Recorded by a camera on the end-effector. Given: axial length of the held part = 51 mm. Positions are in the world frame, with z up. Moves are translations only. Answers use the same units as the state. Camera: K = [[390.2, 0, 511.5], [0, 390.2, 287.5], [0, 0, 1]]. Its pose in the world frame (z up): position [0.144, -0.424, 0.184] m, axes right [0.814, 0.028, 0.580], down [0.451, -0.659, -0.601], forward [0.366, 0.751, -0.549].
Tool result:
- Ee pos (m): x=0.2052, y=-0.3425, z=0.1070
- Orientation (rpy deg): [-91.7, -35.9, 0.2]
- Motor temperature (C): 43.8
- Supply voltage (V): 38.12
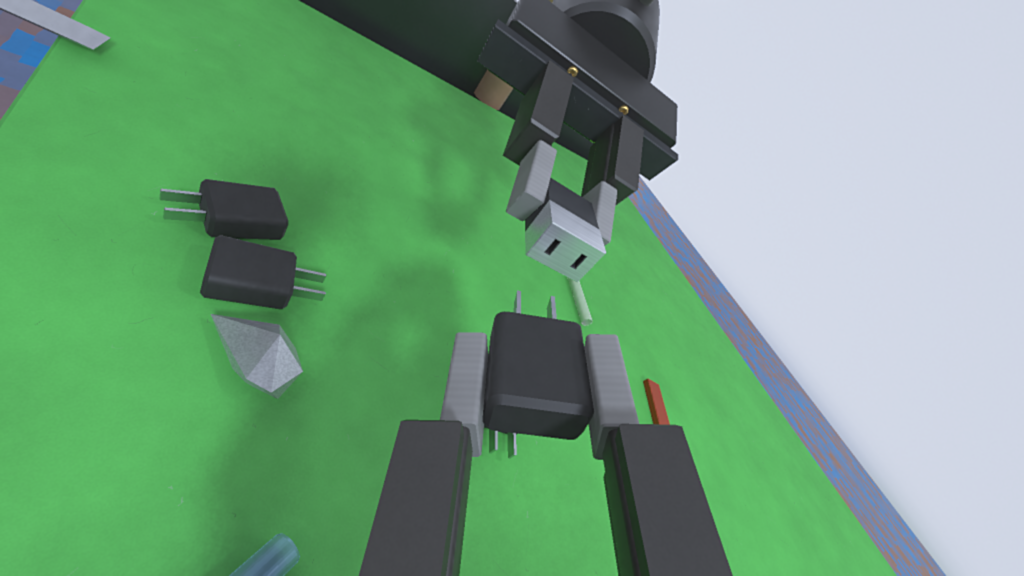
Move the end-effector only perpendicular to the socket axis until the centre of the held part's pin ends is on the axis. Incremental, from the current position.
x=0.0045, y=0.0003, z=0.0150

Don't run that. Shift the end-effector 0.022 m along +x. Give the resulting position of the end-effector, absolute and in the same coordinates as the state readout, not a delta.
x=0.2272, y=-0.3425, z=0.1070
